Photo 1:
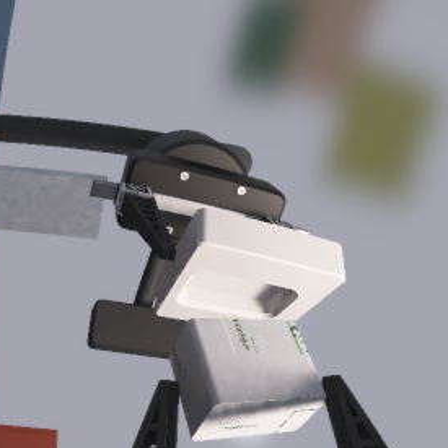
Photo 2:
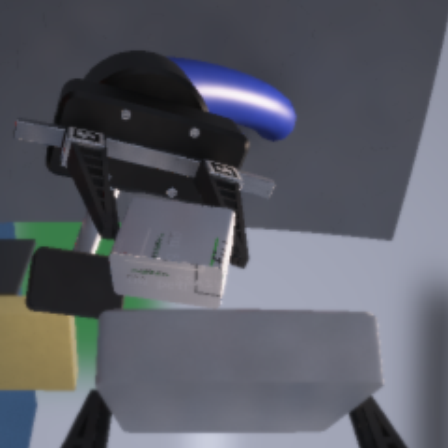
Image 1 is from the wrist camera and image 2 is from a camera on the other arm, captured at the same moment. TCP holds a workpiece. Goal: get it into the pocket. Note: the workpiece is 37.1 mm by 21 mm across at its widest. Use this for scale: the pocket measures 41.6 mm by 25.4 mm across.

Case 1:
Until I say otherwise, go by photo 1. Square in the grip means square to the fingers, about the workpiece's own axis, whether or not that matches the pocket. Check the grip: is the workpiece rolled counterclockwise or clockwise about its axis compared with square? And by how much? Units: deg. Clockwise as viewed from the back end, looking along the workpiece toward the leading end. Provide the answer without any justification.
clockwise, 22°
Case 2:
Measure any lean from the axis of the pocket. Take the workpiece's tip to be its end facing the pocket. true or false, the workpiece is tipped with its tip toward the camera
false
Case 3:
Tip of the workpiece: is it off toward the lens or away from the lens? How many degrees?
Away from the lens, 10°
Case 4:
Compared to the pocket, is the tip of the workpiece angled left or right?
Left.
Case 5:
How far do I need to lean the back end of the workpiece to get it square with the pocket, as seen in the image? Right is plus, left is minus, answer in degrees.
-16°
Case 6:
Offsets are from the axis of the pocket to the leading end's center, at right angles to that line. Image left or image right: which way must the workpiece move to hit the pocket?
Image right
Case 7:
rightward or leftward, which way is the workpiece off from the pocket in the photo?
leftward
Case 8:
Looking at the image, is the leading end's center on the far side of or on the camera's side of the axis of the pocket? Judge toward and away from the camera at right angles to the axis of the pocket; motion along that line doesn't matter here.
camera's side
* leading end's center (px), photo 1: (232, 340)
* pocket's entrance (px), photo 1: (236, 297)
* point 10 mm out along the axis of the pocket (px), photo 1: (237, 319)
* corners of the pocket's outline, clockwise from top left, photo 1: (198, 272), (297, 293), (268, 319), (178, 302)
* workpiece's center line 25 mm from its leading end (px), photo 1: (257, 409)
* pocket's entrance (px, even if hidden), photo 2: (220, 350)
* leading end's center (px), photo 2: (165, 281)
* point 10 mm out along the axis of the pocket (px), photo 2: (219, 314)
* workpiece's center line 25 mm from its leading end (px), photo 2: (180, 230)
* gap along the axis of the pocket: 34 mm
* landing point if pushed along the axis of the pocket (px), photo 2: (164, 381)
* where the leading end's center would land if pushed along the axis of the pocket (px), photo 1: (231, 249)
